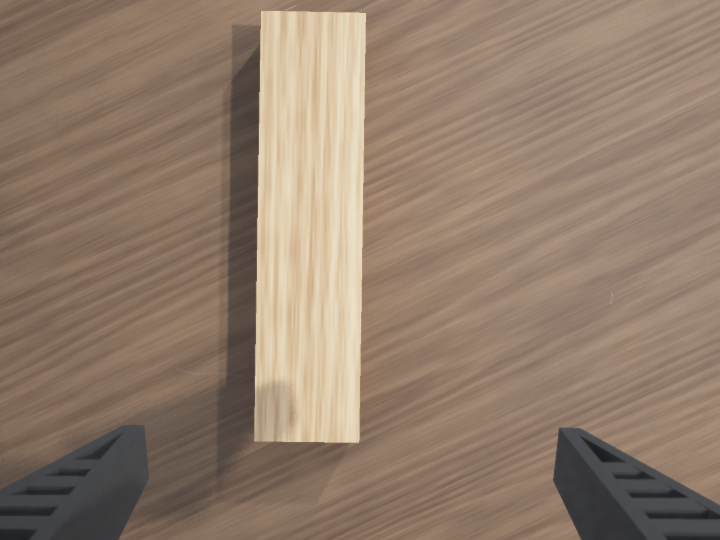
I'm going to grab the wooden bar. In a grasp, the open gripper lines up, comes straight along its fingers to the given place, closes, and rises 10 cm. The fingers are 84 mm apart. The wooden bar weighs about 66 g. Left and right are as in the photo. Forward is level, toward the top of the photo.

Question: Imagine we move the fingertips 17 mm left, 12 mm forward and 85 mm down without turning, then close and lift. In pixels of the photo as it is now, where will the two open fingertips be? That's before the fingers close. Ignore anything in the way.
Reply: (186, 341) and (423, 343)

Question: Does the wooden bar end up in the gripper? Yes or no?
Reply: No

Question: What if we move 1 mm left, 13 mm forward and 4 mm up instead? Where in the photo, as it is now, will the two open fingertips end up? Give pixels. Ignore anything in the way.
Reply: (132, 393) and (555, 396)

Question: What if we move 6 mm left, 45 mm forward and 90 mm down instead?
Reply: (220, 249) and (451, 251)

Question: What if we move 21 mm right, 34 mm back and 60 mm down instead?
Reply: (283, 498) and (553, 500)

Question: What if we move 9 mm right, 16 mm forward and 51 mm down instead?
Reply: (240, 344) and (525, 346)

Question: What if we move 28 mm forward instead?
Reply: (146, 315) and (555, 318)

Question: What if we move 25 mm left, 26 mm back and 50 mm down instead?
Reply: (125, 486) and (412, 488)

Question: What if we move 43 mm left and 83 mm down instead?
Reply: (109, 376) and (350, 378)
